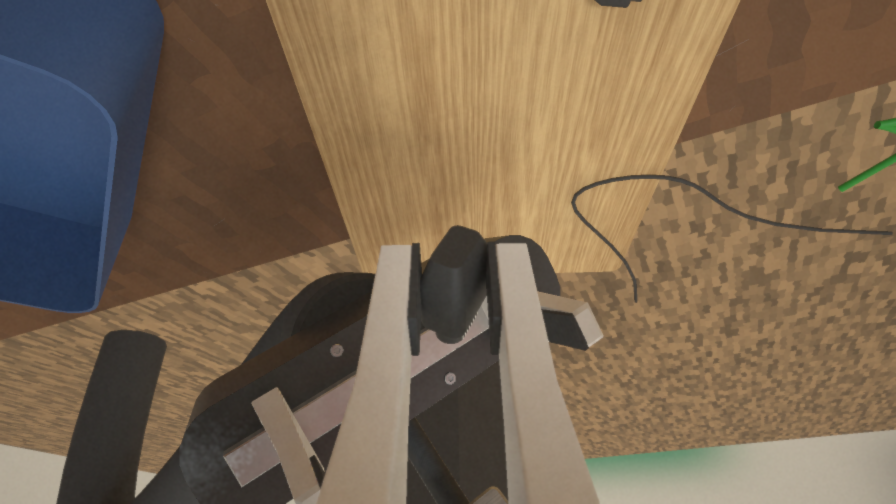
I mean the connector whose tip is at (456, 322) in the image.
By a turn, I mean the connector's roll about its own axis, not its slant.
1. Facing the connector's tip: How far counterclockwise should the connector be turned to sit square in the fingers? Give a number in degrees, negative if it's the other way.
-26
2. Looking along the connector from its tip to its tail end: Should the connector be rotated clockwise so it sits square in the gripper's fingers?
yes
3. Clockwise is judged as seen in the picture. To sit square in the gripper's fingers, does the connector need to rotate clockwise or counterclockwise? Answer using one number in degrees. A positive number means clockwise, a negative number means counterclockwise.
-26
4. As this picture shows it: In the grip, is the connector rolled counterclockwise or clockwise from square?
clockwise
